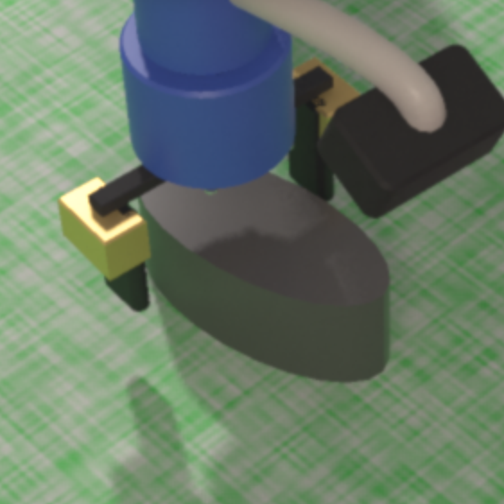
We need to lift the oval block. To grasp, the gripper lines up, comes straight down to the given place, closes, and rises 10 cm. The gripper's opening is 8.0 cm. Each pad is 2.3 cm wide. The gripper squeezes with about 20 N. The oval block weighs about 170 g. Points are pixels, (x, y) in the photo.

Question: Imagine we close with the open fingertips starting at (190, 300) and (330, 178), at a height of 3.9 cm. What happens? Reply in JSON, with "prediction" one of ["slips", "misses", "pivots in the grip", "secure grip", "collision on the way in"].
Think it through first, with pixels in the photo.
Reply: Way in: clear.
The fingers overlap it by 0.4 cm from their tips.
Width at the pads: 5.0 cm
Once gripped, the pads press on it head-on.
Weight: about 170 g
Center of mass: (262, 266), 0.2 cm horizontally from the middle of where it's gripped
The pads can hold that.
Answer: {"prediction": "secure grip"}
